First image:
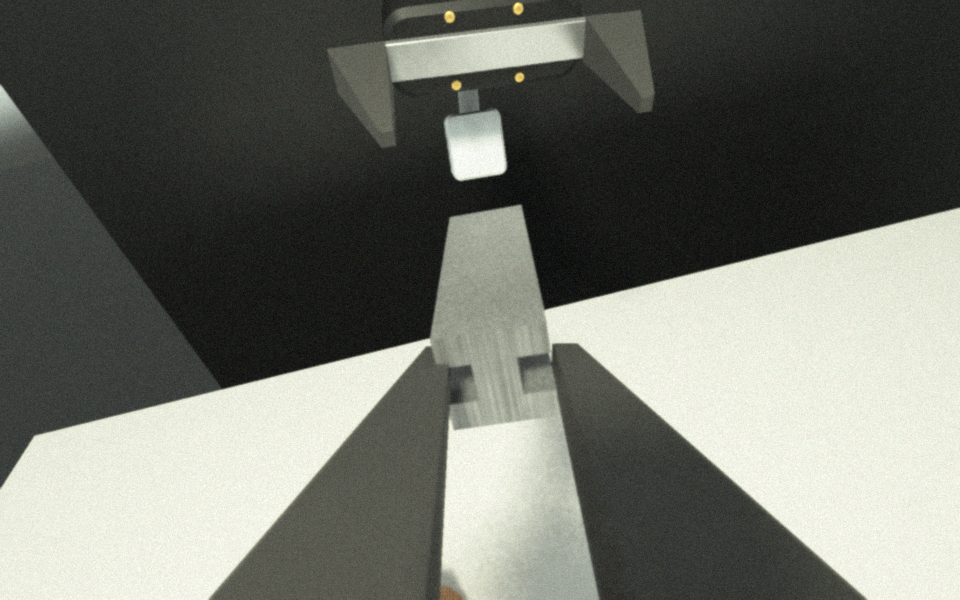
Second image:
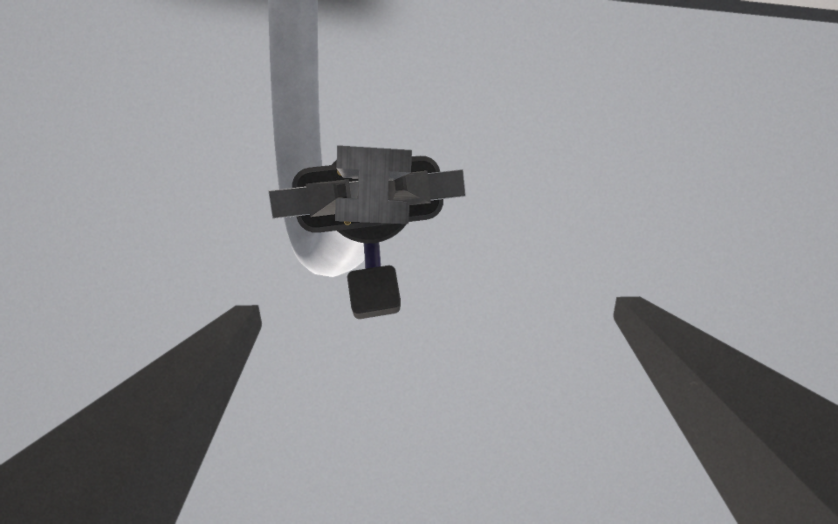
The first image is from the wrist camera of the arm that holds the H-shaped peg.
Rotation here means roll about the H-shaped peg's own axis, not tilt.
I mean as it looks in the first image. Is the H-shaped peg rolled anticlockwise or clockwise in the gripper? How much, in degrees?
anticlockwise, 9°
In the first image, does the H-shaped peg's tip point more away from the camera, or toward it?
away
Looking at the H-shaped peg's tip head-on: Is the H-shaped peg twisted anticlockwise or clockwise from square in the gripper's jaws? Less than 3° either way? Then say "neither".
clockwise
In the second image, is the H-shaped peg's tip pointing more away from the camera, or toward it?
toward
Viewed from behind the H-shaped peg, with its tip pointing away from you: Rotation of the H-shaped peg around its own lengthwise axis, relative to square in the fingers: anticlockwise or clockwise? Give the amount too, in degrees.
anticlockwise, 9°
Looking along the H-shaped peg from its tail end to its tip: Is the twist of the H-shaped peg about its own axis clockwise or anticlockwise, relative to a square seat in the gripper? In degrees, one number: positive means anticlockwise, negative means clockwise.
9
